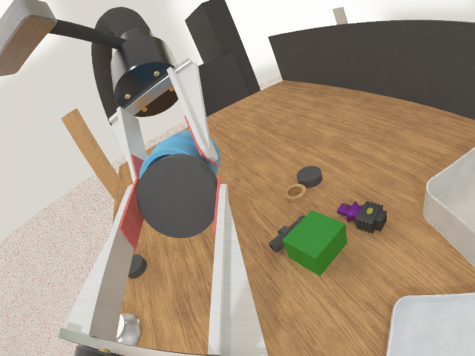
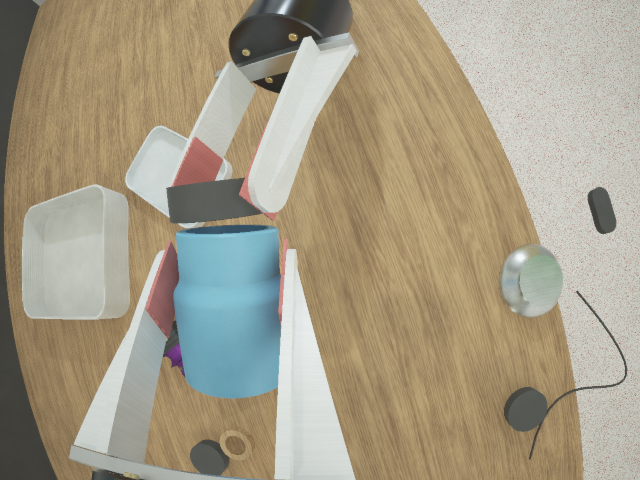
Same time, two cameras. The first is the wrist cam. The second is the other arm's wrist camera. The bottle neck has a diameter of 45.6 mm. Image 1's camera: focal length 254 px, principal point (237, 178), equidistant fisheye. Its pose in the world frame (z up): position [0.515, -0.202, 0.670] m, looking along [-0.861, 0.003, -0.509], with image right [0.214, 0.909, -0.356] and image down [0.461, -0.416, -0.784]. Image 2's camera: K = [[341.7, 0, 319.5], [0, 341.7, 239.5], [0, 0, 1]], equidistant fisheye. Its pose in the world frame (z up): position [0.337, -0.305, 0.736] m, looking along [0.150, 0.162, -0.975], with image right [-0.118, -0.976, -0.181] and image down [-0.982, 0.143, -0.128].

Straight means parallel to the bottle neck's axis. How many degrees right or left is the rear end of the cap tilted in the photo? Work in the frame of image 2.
4° left.

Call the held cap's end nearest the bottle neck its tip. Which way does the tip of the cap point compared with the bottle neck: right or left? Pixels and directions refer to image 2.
Right
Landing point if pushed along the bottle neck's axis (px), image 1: (183, 189)
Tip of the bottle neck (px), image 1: (170, 182)
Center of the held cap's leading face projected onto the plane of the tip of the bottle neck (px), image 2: (222, 227)
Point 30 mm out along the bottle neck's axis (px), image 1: (156, 199)
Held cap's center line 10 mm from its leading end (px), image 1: (178, 197)
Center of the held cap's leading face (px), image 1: (181, 192)
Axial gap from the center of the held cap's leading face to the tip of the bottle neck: 5.6 mm

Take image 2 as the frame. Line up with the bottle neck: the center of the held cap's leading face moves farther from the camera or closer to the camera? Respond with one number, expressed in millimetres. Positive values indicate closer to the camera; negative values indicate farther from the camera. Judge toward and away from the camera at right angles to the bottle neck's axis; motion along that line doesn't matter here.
9.1
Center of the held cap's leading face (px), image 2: (221, 215)
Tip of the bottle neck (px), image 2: (227, 229)

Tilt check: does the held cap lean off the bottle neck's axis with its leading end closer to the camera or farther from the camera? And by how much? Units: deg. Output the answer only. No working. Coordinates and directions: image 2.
1° farther
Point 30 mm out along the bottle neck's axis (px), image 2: (225, 160)
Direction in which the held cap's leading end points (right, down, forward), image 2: [0.08, 0.98, 0.18]
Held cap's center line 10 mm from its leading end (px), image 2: (219, 193)

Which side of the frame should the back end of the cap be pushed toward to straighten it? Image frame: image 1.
Left

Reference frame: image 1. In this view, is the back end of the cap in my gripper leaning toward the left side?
No
